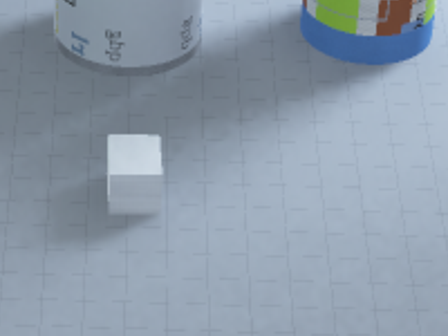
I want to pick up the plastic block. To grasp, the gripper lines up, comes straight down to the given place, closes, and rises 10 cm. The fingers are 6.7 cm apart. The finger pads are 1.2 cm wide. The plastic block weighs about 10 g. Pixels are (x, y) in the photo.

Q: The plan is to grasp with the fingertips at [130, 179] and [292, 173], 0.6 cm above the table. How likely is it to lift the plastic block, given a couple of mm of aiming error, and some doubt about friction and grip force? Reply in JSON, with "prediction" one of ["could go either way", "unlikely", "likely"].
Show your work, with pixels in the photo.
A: Way in: a finger hits the plastic block at [108, 143].
Answer: {"prediction": "unlikely"}
